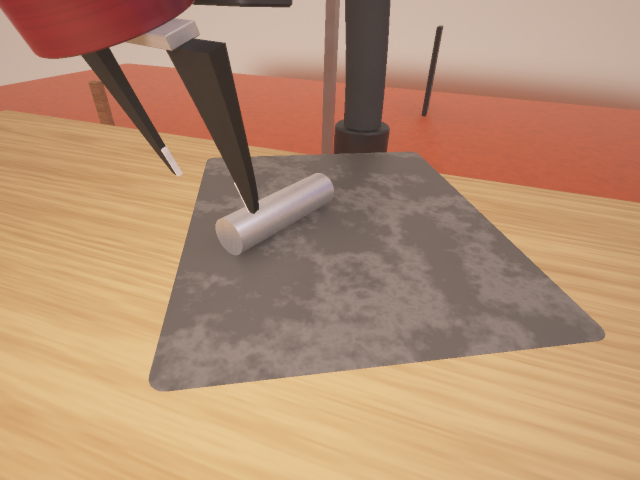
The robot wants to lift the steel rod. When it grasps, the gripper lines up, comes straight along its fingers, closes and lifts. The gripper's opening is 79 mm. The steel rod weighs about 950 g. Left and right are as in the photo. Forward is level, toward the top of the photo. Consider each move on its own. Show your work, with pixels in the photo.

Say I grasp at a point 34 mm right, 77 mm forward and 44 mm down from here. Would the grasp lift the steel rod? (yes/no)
Open fingertips: (247, 185) and (306, 212)
Their height above the table: 33 mm
Way in: clear.
The fingers overlap it by 2 mm from their tips.
They meet a corner or a slope.
That's too steep for friction to hold.
Answer: no

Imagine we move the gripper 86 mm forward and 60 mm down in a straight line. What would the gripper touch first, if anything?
Path of the gripper's tip: (212, 191) to (242, 207)
Height above the table: 77 mm to 17 mm
After 90 mm, a finger hits the steel rod at (266, 221).
Answer: The steel rod
